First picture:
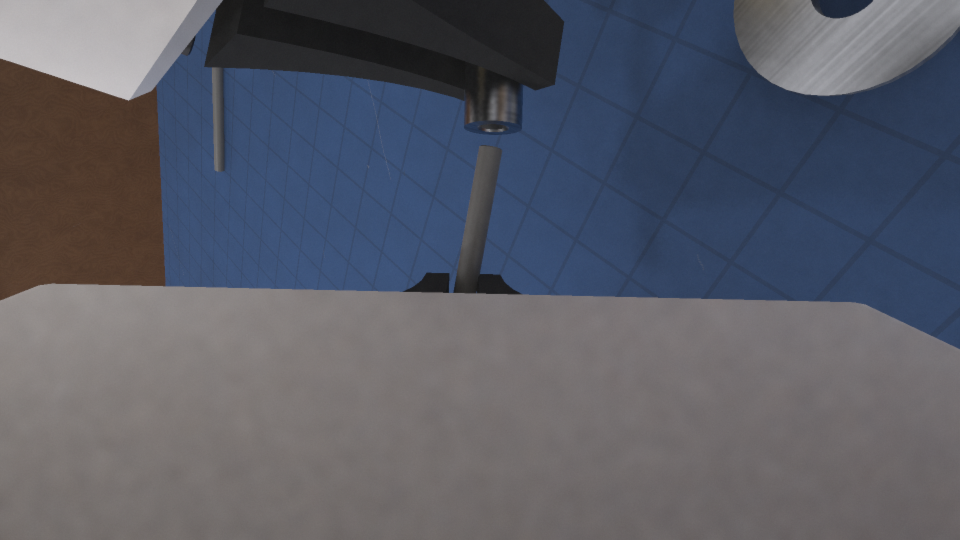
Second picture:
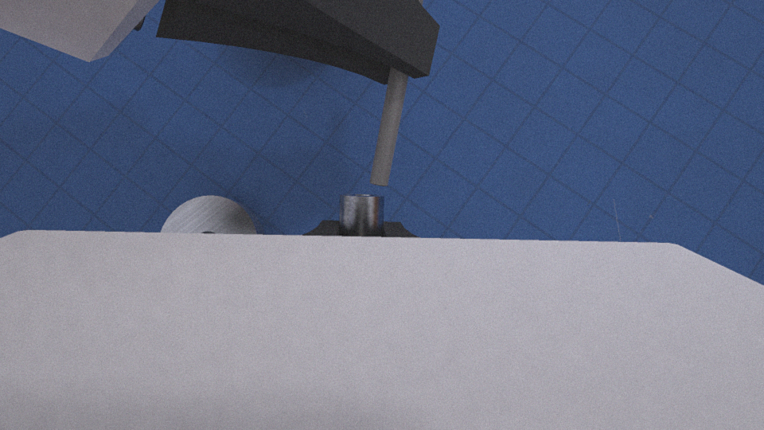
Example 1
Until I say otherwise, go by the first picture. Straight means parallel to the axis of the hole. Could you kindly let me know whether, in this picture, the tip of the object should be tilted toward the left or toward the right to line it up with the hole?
The tip should be tilted toward the left.
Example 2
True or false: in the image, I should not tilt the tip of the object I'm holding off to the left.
False
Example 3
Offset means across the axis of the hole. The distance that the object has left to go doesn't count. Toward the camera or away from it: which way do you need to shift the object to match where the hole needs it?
Toward
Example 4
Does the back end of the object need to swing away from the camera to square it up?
No
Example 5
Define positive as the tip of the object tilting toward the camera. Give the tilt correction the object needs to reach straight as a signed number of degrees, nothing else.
-4
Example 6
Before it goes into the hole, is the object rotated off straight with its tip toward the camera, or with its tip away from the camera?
It's rotated with its tip toward the camera.
